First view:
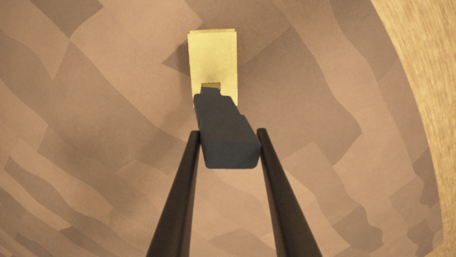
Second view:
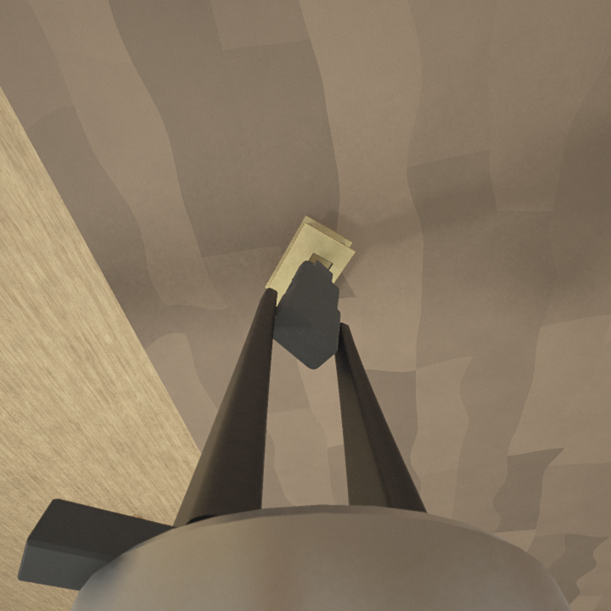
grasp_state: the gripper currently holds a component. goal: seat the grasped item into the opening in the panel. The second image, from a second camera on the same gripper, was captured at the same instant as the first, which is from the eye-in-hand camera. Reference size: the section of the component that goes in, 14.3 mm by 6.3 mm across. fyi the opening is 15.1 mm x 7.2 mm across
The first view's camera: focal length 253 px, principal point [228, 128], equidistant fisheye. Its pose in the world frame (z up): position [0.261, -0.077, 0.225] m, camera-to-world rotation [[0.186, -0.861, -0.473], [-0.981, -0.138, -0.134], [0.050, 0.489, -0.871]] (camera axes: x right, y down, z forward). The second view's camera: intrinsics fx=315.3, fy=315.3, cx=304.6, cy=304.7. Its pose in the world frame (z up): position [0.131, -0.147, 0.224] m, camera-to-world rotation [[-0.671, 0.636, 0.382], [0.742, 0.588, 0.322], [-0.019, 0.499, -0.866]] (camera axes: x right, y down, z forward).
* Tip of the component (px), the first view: [208, 90]
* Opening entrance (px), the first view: [210, 87]
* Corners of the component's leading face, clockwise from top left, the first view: [201, 86], [217, 87], [216, 94], [200, 93]
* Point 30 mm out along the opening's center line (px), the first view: [210, 101]
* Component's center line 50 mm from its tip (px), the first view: [219, 118]
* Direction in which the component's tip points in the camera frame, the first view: [-0.20, -0.49, 0.85]
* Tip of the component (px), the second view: [322, 269]
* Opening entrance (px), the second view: [320, 262]
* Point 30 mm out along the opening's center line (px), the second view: [321, 281]
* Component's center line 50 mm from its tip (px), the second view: [313, 299]
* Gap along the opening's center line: 9.1 mm
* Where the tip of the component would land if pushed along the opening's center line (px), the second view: [321, 264]
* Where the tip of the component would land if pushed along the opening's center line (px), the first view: [209, 86]

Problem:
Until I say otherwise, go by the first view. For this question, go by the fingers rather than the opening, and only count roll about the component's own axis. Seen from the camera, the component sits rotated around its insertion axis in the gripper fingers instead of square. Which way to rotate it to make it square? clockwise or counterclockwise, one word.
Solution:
counterclockwise

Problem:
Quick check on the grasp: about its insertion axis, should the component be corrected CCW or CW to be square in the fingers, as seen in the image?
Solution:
CCW

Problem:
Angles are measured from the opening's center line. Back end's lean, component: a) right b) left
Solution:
a

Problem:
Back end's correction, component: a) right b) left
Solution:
b

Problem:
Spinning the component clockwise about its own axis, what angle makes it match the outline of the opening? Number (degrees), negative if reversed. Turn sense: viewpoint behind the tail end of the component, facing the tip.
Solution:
-11.2

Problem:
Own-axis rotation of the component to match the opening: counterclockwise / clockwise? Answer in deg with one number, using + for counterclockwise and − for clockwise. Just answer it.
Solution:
11.2

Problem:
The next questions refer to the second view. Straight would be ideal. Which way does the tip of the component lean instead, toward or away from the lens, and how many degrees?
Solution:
Away from the lens, 6.0°
